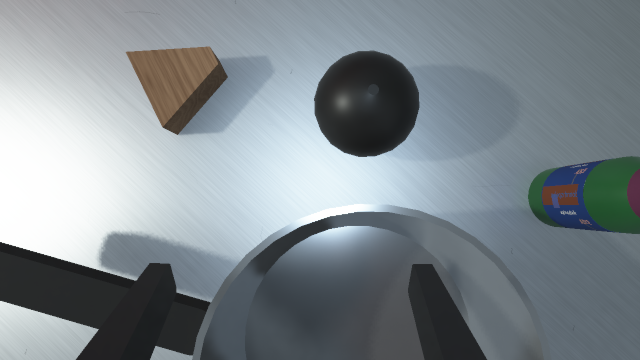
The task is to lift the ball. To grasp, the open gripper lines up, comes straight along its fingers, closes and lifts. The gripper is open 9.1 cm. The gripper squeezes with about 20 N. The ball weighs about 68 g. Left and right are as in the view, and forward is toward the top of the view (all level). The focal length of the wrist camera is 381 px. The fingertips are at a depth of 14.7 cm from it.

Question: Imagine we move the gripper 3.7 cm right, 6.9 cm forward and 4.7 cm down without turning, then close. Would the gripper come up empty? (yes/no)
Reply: yes

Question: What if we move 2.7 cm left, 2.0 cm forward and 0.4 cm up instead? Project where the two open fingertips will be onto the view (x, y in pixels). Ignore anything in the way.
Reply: (99, 223) and (341, 224)

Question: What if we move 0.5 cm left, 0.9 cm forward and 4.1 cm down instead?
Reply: (195, 242) and (379, 243)

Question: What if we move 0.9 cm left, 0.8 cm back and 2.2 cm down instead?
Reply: (171, 285) and (378, 285)

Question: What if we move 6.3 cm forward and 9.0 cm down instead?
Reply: (229, 147) and (374, 148)
